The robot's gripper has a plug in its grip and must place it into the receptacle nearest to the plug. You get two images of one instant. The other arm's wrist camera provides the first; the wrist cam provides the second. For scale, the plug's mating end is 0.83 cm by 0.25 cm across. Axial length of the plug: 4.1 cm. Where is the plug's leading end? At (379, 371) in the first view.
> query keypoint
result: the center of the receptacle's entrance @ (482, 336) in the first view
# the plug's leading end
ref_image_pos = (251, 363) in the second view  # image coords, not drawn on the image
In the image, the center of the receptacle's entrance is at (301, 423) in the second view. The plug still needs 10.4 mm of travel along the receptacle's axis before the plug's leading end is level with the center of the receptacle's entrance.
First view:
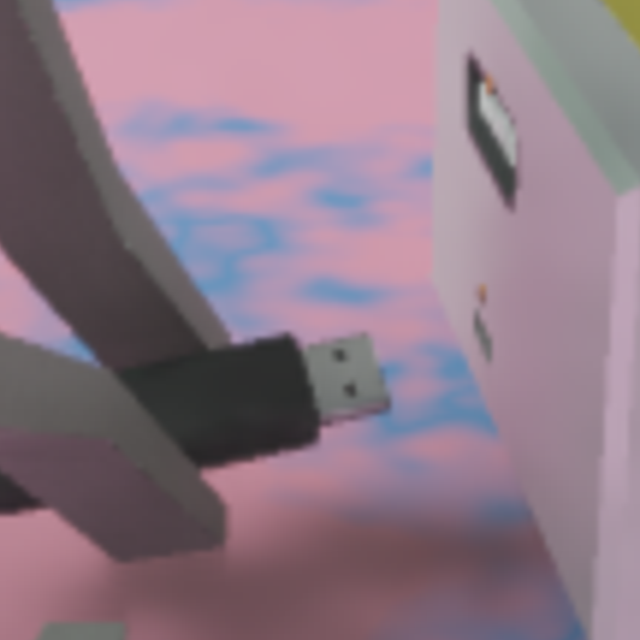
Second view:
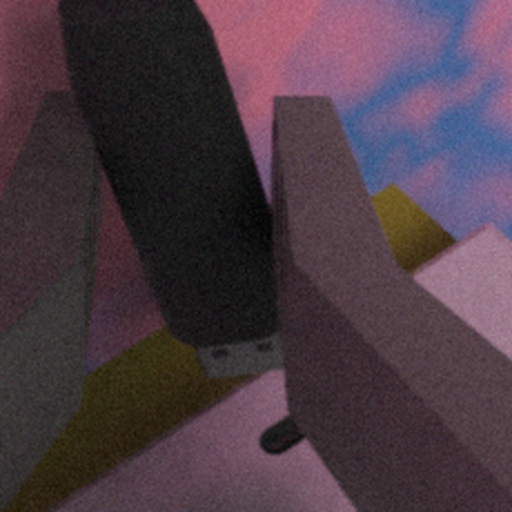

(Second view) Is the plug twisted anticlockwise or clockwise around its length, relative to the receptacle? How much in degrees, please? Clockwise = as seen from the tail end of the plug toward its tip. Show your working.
Across its tip, its midline runs from (203, 369) to (300, 357)
Matched to the receptacle, that would run from (212, 392) to (290, 335)
So it's rolled about 36° clockwise
Answer: clockwise, 36 degrees

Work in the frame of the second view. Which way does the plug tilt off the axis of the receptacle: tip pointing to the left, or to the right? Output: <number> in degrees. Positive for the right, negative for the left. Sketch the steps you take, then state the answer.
Tip at (251, 363)
30 mm back along its center line: (158, 103)
If it were straight, that would be at (221, 112)
The difference has a component of 62.5 px to the left
At about 13.79 px/mm, that's 62.5 / 13.79 = 4.5 mm
Its tail end leans asin(4.5 / 30) = 9° that way, so its tip points to the right
Answer: 9

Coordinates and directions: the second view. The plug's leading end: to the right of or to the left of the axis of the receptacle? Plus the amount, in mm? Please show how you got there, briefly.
Tip at (251, 363), receptacle at (301, 423)
Gap along the axis ≈ 10.4 mm
Pushed straight in, it lands at (260, 435)
Its miss has a component of 42.7 px to the left
Scale that way ≈ 11.54 px/mm
Offset = 42.7 / 11.54 = 3.7 mm
Answer: left, 3.7 mm

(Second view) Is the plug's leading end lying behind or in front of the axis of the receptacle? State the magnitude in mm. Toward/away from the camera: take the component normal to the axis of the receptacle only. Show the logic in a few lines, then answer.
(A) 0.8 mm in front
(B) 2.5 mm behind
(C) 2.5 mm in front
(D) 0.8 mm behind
The second view: tip at (251, 363), receptacle at (301, 423)
The first view: tip at (379, 371), receptacle at (482, 336)
Let g be the gap along the axis, d the offset away from the second view's camera, and s the offset to the right in the second view
s ≈ -3.7 mm
In the second view it looks 5.0 mm out along the axis: 0.55 g + 0.83 d + 0.02 s = 5.0
In the first view it looks 9.7 mm out along the axis: 0.98 g + 0.16 d + 0.1 s = 9.7
Solving: g = 10.4 mm, d = -0.8 mm
Answer: A

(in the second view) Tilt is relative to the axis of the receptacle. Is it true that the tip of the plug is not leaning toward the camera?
No
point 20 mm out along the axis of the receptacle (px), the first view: (271, 348)
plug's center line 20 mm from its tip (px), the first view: (169, 419)
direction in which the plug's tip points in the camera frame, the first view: [0.97, -0.22, 0.14]
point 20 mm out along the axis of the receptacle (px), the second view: (288, 277)
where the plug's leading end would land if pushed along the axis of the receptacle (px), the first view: (489, 364)

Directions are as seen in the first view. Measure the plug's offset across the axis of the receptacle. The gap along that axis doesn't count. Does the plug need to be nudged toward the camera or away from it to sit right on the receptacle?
Away from it

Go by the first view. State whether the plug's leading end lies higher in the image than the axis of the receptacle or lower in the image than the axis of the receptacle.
lower
